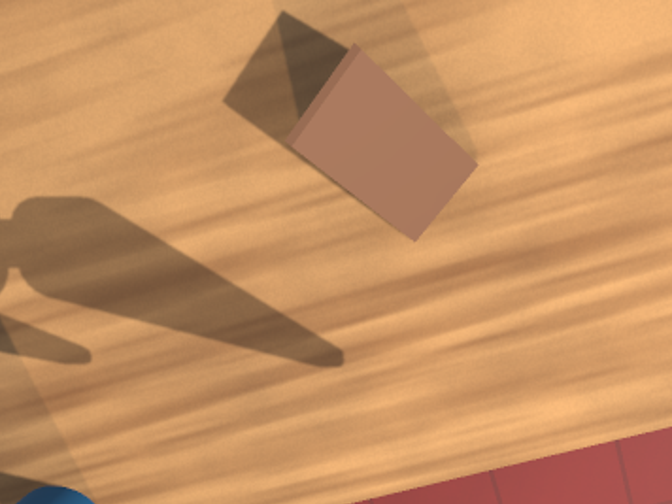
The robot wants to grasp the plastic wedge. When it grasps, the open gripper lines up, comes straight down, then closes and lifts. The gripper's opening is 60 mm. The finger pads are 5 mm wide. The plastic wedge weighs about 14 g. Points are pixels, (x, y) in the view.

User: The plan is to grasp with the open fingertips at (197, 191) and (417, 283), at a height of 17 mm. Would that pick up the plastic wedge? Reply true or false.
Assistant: false
